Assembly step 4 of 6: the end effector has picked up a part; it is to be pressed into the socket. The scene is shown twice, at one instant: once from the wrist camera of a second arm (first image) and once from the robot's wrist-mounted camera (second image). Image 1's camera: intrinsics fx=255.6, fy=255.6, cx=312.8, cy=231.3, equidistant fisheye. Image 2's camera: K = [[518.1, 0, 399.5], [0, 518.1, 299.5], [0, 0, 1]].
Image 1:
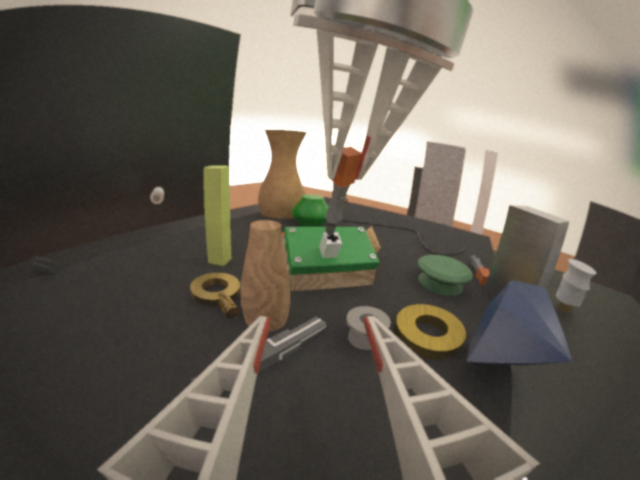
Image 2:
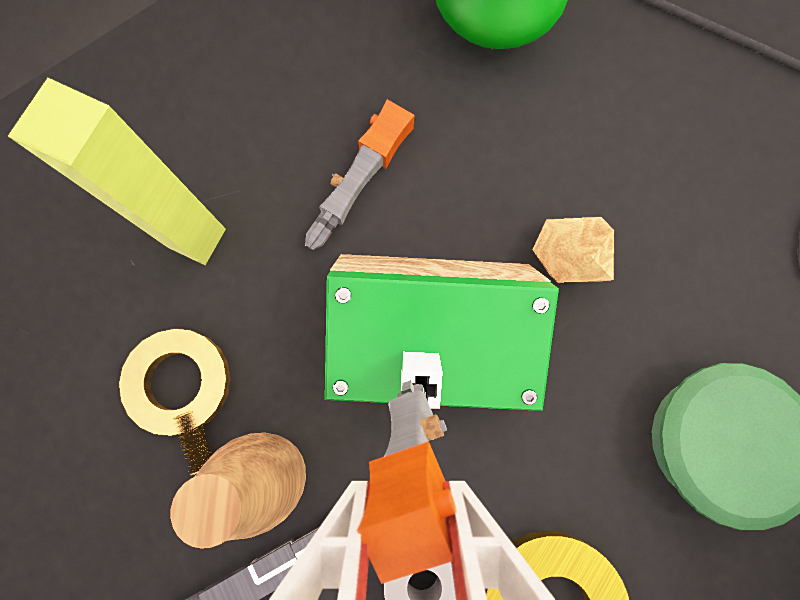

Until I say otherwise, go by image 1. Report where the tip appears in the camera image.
(329, 233)
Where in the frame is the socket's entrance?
(332, 237)
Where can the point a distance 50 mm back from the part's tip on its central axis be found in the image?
(343, 176)
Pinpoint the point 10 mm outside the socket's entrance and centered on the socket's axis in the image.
(336, 228)
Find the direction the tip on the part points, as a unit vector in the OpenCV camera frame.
[-0.14, 0.72, 0.68]
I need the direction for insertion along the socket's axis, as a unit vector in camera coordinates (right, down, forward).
[-0.18, 0.70, 0.69]
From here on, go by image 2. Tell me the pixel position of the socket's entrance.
(421, 390)
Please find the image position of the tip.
(411, 387)
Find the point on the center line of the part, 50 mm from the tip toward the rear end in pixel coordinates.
(408, 483)
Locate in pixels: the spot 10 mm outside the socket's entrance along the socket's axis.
(422, 405)
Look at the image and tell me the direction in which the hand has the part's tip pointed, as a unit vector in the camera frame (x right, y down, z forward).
[0.04, -0.22, 0.98]
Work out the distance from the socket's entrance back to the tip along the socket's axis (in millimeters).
2 mm
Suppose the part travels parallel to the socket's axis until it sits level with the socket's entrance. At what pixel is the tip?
(411, 384)
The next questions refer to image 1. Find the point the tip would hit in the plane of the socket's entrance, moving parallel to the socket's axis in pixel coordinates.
(328, 236)
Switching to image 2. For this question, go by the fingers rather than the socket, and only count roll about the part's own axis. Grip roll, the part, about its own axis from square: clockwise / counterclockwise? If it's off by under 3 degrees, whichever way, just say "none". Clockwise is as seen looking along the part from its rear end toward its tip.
counterclockwise
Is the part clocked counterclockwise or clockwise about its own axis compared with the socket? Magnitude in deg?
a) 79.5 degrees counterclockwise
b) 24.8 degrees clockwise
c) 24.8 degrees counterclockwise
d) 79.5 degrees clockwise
c
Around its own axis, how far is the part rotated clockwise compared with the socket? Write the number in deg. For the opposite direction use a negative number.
-24.8
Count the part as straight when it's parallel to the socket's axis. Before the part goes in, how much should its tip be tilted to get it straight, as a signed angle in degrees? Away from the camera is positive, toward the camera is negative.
-1.9°
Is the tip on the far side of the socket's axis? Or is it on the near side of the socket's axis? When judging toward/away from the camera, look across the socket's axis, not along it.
near side
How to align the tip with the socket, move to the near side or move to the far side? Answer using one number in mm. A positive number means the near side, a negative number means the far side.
-2
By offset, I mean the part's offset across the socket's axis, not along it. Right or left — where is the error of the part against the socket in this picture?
Left
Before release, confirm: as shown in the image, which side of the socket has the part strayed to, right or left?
Left
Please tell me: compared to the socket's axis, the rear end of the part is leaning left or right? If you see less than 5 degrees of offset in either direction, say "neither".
neither
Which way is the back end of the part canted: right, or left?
It's canted left.
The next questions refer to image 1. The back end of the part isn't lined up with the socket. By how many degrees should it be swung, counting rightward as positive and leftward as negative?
+2.5°
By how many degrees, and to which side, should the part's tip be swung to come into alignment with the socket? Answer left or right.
2.5 degrees, left
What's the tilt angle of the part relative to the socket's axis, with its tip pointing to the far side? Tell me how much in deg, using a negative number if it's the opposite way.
-0.6
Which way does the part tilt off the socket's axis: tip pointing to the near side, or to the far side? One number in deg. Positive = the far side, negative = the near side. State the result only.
-0.6
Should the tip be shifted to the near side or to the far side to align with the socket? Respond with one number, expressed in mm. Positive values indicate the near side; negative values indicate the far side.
0
